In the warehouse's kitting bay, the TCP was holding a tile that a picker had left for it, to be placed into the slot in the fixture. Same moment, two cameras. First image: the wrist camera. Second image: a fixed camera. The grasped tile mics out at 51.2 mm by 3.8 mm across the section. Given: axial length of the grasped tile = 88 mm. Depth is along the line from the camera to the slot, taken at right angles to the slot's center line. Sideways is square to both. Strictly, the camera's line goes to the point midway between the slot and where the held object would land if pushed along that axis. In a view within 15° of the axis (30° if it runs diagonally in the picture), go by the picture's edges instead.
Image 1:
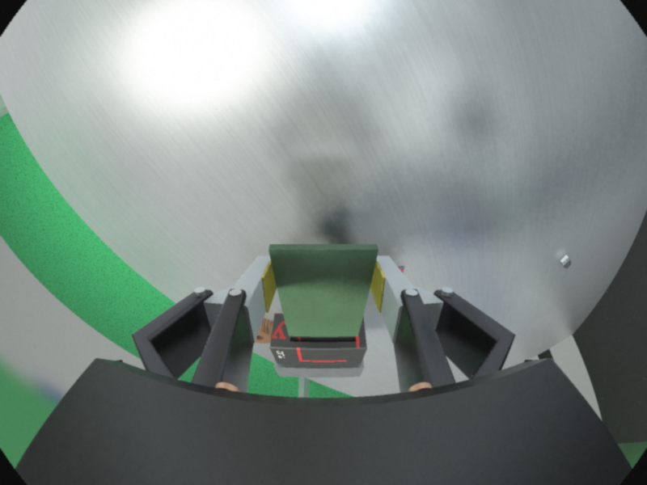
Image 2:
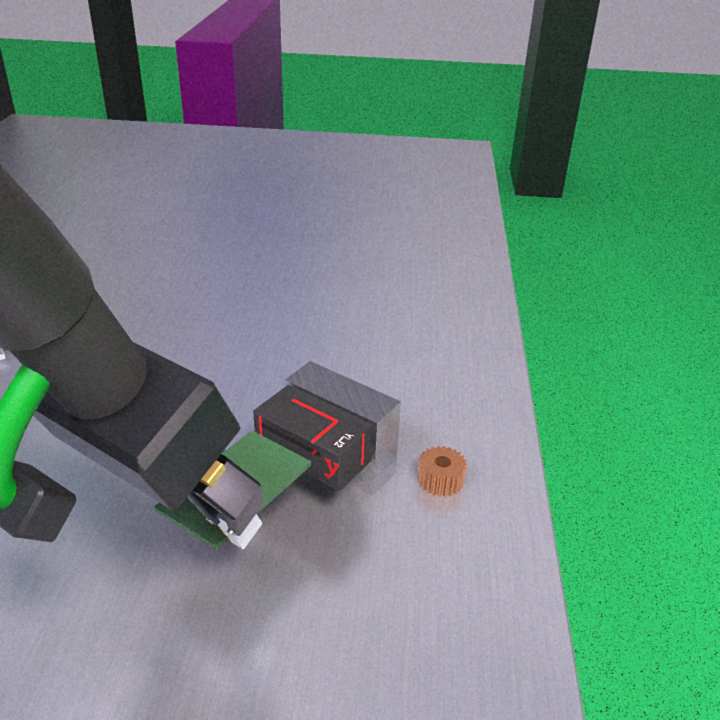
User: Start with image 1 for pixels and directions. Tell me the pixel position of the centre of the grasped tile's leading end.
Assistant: [323, 334]

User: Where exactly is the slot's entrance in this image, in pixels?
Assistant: [323, 339]

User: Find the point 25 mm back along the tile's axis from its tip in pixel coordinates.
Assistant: [323, 317]

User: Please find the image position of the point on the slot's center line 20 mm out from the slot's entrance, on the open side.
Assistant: [323, 328]

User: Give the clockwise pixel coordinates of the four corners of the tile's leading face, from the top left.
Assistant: [289, 331], [357, 331], [358, 336], [288, 336]

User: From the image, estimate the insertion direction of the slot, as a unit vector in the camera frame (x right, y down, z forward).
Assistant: [0.00, 0.75, 0.66]

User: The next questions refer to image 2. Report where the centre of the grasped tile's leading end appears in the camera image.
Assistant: [280, 447]

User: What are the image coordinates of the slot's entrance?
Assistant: [290, 439]

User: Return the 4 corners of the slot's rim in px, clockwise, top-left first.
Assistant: [261, 422], [320, 453], [320, 457], [261, 427]

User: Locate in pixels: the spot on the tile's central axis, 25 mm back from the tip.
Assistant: [255, 468]

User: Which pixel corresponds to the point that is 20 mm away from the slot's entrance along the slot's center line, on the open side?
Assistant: [270, 455]

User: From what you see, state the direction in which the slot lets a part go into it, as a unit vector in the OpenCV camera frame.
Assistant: [0.58, -0.46, 0.68]

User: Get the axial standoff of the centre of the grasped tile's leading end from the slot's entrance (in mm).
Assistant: 9.6 mm

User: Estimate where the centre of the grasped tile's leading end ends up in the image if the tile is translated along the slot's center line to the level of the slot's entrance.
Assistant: [290, 439]

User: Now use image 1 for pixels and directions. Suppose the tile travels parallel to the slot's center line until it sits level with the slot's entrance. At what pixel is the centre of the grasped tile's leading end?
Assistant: [323, 339]
